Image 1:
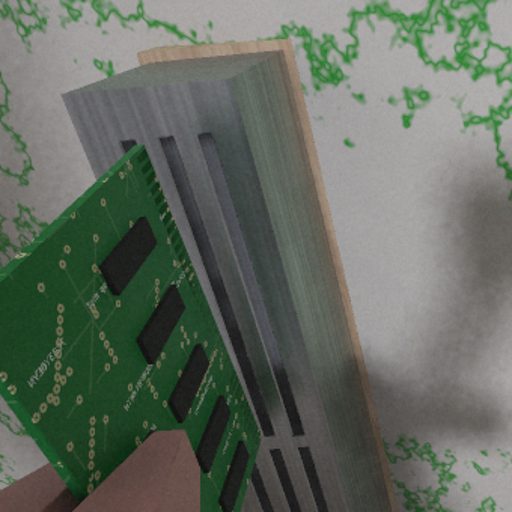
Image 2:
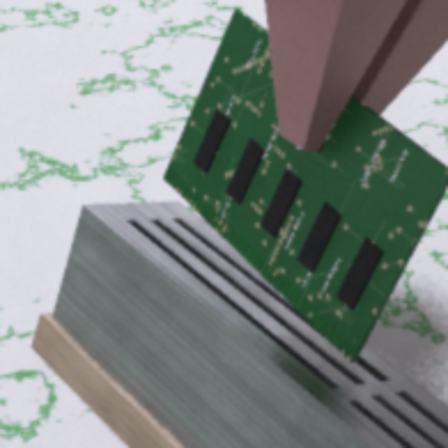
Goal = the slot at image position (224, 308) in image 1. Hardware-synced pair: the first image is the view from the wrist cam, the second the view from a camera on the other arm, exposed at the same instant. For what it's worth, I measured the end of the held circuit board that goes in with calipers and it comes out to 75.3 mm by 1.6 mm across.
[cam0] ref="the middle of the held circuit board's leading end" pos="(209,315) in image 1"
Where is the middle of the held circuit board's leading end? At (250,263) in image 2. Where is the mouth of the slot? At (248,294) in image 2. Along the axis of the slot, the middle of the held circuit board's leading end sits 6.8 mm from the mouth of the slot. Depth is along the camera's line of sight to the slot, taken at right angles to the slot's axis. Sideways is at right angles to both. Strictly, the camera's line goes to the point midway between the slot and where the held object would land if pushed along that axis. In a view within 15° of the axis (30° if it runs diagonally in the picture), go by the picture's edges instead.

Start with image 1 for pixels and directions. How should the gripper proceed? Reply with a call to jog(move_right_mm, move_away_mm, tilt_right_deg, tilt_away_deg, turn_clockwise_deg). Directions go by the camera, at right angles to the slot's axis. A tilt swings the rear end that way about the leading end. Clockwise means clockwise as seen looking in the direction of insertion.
jog(1.6, 2.0, -6, -2, -1)
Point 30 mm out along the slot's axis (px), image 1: (159,402)
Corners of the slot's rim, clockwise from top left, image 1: (159,141), (173,140), (274,435), (263,435)
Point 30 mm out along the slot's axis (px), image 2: (287,178)
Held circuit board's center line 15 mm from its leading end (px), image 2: (276,208)
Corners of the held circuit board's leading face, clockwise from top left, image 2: (165,182), (170,182), (350,358), (345,358)
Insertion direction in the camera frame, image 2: [-0.24, 0.89, 0.38]
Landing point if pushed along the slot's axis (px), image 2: (242,288)
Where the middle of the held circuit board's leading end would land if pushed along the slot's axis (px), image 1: (222,298)
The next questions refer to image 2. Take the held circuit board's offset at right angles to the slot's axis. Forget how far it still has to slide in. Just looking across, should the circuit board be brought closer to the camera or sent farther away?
closer
